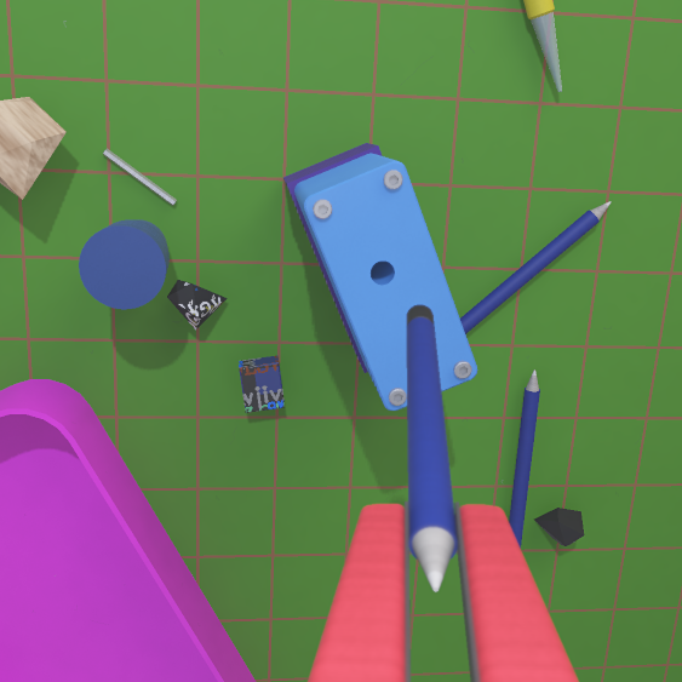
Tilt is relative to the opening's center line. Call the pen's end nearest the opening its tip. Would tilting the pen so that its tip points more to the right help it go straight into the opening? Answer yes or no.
no

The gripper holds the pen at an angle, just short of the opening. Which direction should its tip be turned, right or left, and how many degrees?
Left, 11 degrees

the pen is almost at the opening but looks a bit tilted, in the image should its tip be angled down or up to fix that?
its tip should be angled down.

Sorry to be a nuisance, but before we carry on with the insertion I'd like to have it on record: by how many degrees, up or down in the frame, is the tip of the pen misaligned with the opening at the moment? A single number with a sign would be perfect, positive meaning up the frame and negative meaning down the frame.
+6°

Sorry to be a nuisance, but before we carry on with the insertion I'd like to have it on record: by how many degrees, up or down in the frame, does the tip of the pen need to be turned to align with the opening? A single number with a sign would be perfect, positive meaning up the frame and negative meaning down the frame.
-6°
